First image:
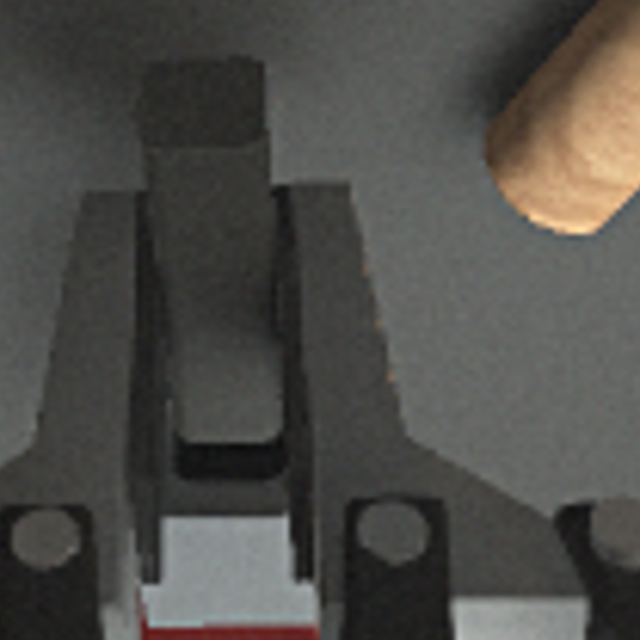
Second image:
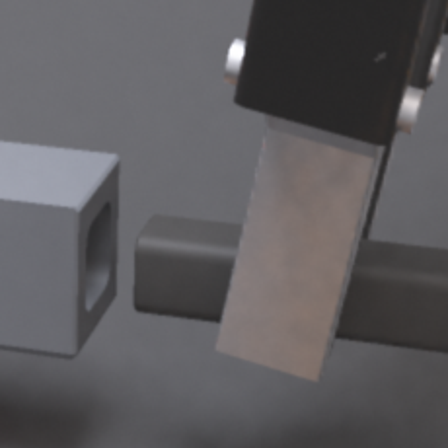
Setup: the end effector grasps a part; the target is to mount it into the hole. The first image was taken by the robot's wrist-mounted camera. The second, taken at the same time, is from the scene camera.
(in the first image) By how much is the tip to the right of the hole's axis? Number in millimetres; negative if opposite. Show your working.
Tip at [228, 397], hole at [227, 429]
Gap along the axis ≈ 5.7 mm
Pushed straight in, it lands at [231, 429]
Its miss has a component of 3.5 px to the right
Scale that way ≈ 10.31 px/mm
Offset = 3.5 / 10.31 = 0.3 mm
So: +0.3
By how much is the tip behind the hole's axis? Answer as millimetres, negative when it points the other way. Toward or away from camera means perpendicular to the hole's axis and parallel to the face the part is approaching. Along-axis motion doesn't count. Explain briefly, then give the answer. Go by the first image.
The first image: tip at [228, 397], hole at [227, 429]
The second image: tip at [144, 262], hole at [98, 255]
Let g be the gap along the axis, d the offset away from the first image's camera, and s the offset to the right in the first image
s ≈ 0.3 mm
In the first image it looks 2.9 mm out along the axis: 0.52 g + 0.85 d = 2.9
In the second image it looks 5.5 mm out along the axis: 0.97 g + 0.11 d - 0.21 s = 5.5
Solving: g = 5.7 mm, d = -0.1 mm
So: -0.1
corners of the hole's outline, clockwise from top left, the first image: [169, 381], [283, 378], [289, 481], [169, 484]
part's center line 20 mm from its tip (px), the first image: [217, 270]
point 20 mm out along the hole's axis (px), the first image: [217, 308]
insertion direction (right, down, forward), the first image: [0.10, 0.73, 0.68]
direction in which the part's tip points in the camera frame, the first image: [0.10, 0.73, 0.68]
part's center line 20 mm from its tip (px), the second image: [311, 283]
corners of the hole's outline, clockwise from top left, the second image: [111, 195], [109, 280], [84, 317], [86, 229]
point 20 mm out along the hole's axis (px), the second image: [263, 276]
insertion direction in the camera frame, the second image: [-0.95, -0.11, 0.30]
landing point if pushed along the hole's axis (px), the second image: [97, 256]
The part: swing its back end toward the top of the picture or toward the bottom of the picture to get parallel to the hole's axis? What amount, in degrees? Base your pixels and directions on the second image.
0 deg
